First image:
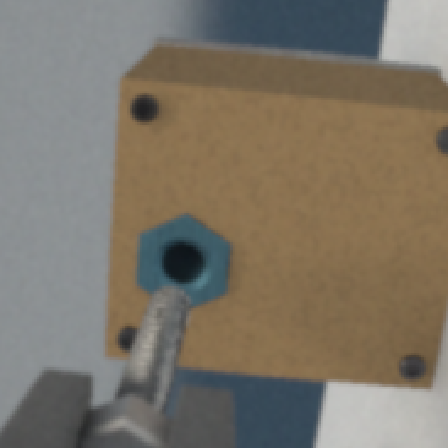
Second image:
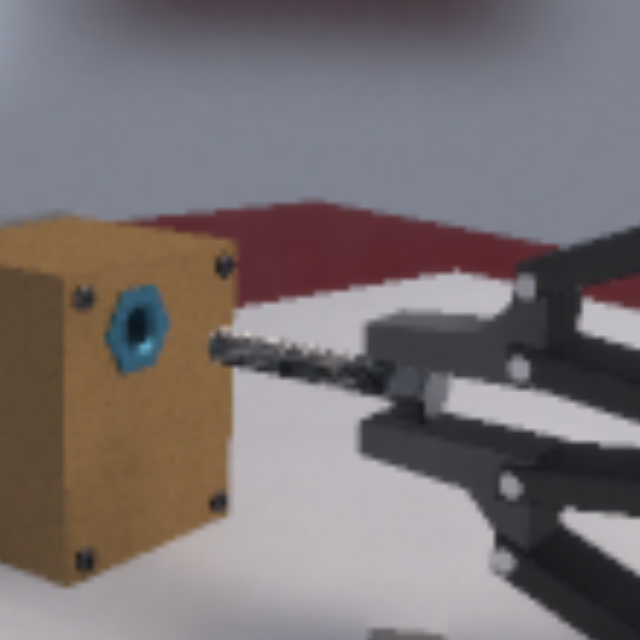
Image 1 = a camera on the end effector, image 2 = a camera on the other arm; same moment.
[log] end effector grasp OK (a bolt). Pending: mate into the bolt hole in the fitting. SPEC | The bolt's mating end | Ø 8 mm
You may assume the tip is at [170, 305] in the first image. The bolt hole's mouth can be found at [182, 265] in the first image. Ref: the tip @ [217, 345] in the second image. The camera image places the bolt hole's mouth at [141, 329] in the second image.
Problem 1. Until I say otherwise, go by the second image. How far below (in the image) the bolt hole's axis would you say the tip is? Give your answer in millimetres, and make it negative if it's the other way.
0
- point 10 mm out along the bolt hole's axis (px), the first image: [177, 283]
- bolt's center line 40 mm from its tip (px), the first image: [137, 412]
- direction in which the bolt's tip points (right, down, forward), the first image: [0.04, -0.26, 0.96]
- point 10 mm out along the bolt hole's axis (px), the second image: [174, 336]
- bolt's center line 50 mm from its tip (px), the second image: [416, 386]
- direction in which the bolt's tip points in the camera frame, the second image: [-0.83, -0.15, 0.53]
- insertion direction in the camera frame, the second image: [-0.83, -0.15, 0.53]
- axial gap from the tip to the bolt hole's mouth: 22 mm
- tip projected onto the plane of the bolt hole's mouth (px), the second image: [142, 329]
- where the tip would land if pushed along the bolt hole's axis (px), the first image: [182, 263]
